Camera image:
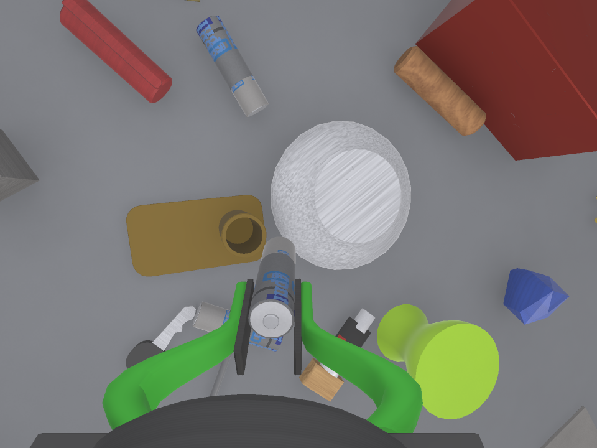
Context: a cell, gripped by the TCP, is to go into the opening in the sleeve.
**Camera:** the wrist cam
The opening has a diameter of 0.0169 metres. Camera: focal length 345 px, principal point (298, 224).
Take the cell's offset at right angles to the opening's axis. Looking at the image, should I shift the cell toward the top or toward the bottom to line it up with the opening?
Shift it toward the top of the image.

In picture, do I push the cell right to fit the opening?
No

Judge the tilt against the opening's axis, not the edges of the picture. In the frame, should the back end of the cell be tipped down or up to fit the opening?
up

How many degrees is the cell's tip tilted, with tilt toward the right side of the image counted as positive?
14°
